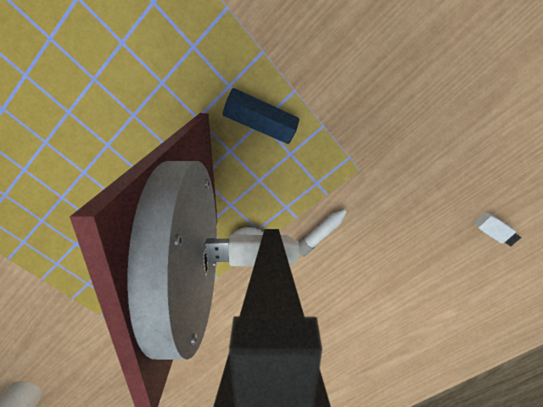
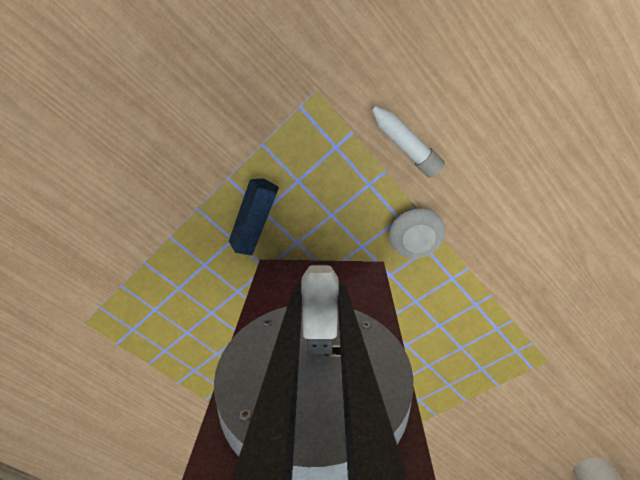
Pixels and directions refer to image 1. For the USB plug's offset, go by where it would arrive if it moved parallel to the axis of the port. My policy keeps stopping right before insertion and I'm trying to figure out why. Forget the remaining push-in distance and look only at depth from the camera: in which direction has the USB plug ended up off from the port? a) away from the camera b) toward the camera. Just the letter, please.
b
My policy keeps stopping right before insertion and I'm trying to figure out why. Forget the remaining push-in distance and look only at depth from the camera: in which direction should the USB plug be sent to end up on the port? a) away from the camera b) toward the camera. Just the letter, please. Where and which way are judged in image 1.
a
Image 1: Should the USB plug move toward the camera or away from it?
away
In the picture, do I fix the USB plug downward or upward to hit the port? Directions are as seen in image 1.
Fix it downward in the picture.
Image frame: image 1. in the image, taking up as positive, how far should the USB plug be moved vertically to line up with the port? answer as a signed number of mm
-6.4 mm
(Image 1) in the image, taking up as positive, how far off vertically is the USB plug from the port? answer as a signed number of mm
+6.4 mm
